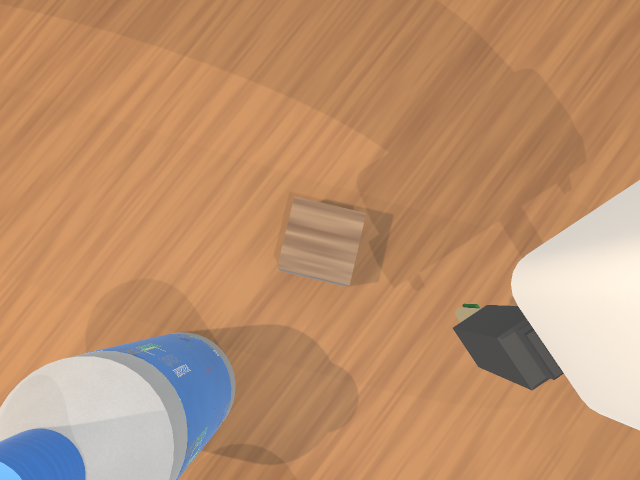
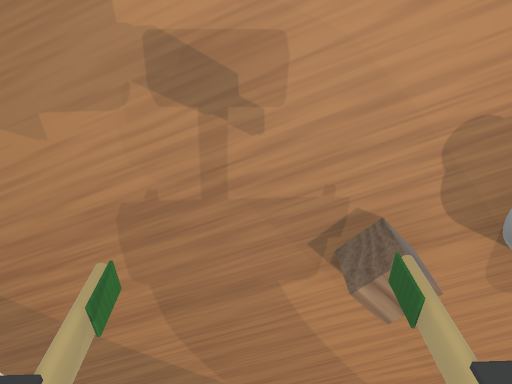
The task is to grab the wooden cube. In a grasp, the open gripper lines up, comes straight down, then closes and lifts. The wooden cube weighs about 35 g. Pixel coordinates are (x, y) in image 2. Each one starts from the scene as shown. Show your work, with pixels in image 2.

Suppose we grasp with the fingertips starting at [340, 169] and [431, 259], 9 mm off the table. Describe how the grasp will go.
Way in: clear.
The fingers overlap it by 30 mm from their tips.
They meet a corner or a slope.
That's too steep for friction to hold.
Answer: It slips out as the fingers close.

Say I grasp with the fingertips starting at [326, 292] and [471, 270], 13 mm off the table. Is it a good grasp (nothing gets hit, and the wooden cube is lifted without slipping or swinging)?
Way in: clear.
The fingers overlap it by 26 mm from their tips.
They meet a corner or a slope.
That's too steep for friction to hold.
Answer: No.

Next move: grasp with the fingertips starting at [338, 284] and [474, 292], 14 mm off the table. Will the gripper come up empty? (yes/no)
Way in: clear.
The fingers overlap it by 25 mm from their tips.
They meet a corner or a slope.
That's too steep for friction to hold.
Answer: yes
